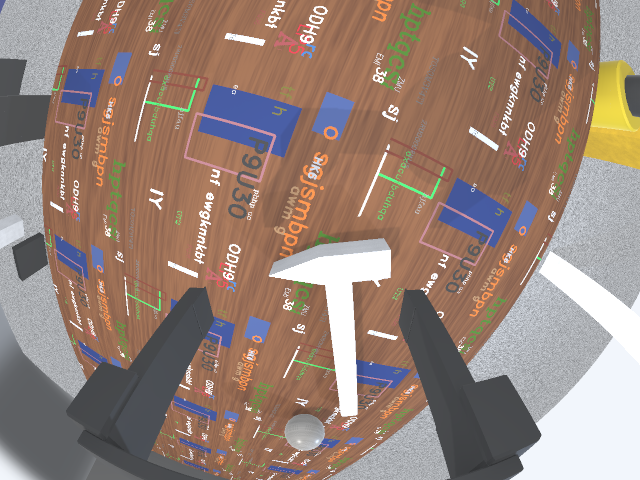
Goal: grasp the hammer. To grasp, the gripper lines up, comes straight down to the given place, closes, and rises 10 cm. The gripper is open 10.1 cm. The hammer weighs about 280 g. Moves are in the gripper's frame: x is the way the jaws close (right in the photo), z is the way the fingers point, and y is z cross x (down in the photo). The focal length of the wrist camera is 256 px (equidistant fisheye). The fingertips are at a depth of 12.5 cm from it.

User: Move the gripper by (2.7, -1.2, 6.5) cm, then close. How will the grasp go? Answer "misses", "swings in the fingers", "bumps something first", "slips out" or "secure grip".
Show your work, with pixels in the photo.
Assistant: Open fingertips: (276, 238) and (414, 238)
Their height above the table: 0.5 cm
Way in: clear.
The fingers overlap it by 1.6 cm from their tips.
They meet a corner or a slope.
That's too steep for friction to hold.
Answer: slips out
